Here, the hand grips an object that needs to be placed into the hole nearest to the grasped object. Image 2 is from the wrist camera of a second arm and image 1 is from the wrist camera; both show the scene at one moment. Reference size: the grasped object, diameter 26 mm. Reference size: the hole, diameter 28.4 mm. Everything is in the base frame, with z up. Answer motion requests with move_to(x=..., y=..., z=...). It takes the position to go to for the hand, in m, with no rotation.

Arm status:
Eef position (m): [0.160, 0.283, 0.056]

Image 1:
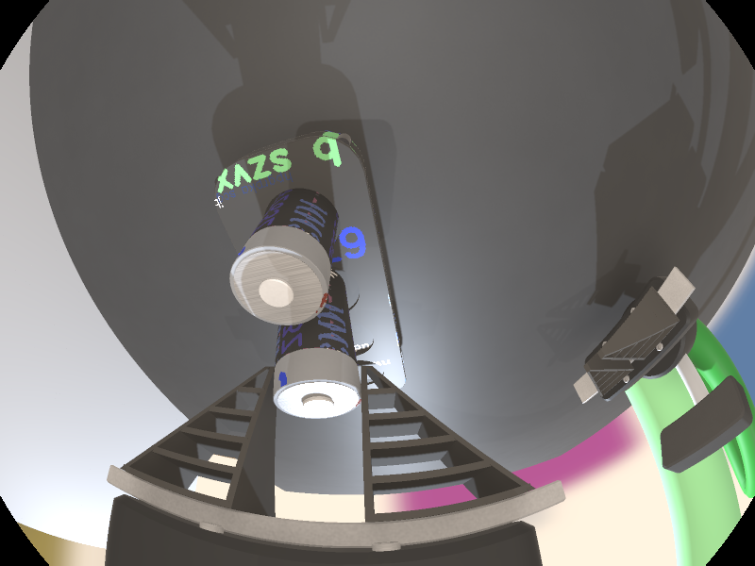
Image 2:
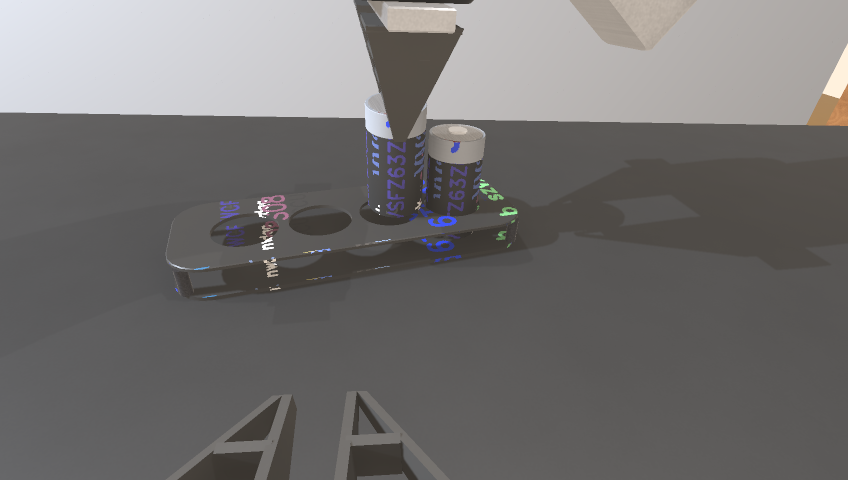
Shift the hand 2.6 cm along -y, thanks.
move_to(x=0.160, y=0.257, z=0.056)

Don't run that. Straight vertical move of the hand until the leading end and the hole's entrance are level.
move_to(x=0.160, y=0.283, z=0.054)
